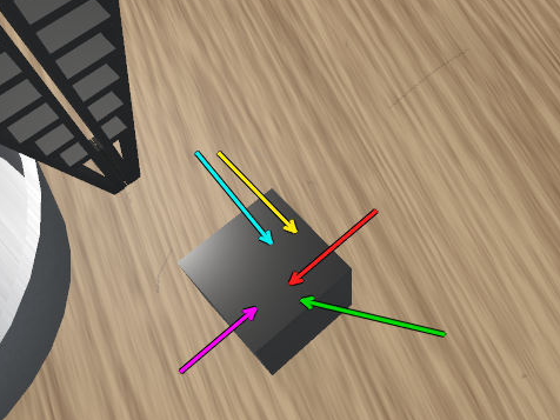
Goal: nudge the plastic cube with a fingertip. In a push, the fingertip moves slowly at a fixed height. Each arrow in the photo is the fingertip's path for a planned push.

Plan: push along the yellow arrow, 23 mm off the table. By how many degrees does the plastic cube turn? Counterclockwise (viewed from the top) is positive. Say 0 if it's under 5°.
-18
